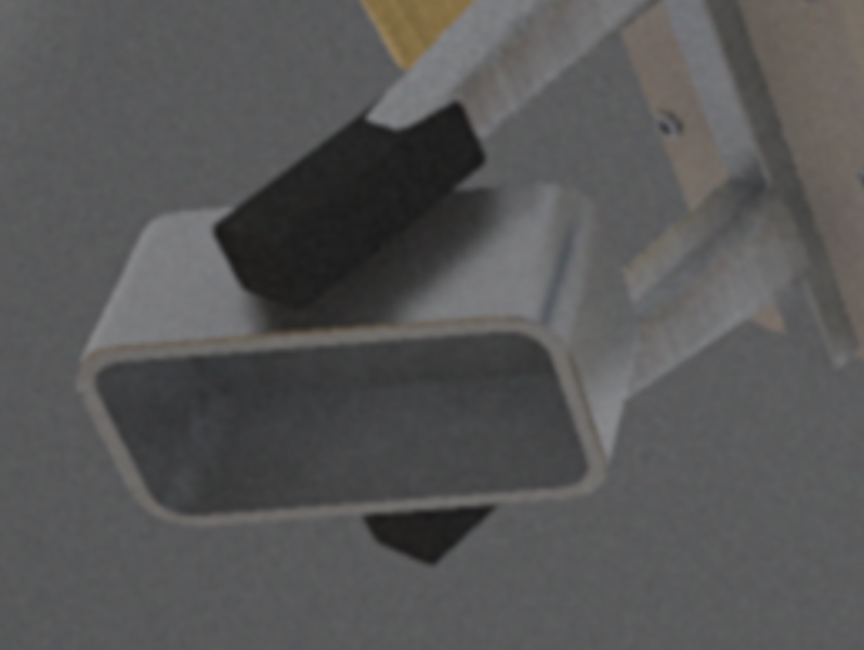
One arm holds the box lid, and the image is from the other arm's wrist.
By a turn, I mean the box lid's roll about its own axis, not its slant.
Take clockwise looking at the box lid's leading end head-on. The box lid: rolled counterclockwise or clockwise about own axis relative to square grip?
Clockwise

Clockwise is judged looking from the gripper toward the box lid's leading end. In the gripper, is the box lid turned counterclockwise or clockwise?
Counterclockwise
